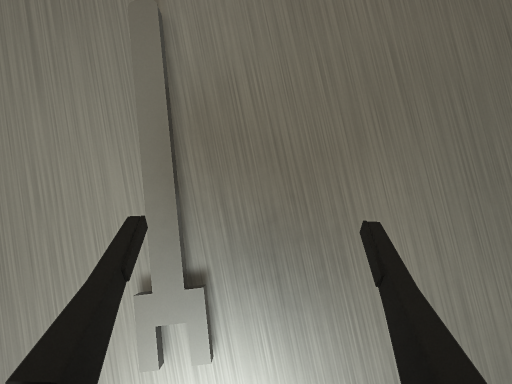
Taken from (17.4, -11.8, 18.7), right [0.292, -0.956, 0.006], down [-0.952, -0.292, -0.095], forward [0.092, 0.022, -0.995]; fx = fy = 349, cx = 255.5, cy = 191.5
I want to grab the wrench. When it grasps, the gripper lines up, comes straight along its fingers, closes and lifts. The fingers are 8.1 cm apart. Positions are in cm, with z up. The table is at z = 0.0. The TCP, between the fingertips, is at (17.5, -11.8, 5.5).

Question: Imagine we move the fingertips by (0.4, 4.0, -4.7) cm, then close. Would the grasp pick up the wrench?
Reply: Yes.

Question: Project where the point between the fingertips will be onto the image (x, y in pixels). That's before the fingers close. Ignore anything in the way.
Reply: (182, 193)
